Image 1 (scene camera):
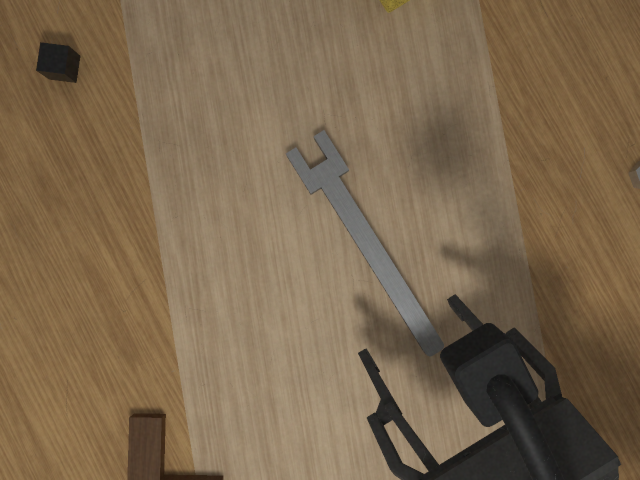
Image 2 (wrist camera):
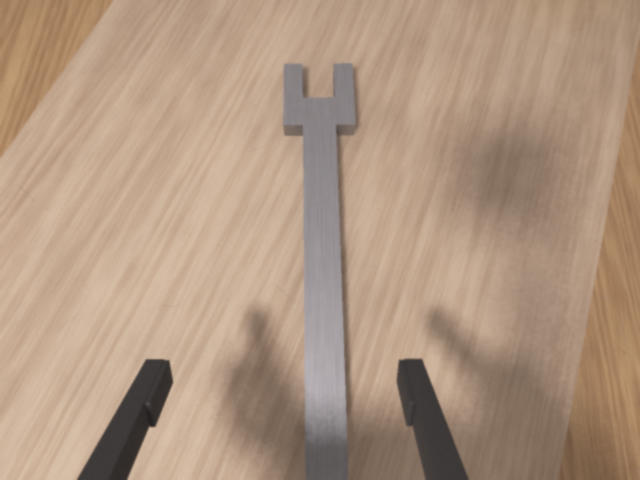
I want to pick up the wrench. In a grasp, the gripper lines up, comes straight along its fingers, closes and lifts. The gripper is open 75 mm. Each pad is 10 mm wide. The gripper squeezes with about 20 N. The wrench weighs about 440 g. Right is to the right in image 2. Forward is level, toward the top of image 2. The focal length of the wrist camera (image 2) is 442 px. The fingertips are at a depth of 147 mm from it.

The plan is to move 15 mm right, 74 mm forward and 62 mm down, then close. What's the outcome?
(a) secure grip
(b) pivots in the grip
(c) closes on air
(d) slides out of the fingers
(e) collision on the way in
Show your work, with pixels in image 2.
Open fingertips: (253, 228) and (397, 228)
Their height above the table: 16 mm
Way in: clear.
Between the pads: nothing. They close 1 mm short of it.
Answer: c

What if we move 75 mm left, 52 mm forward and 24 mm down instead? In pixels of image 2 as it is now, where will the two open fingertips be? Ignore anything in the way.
(25, 245) and (204, 245)

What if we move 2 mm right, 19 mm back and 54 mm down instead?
(209, 423) and (382, 422)
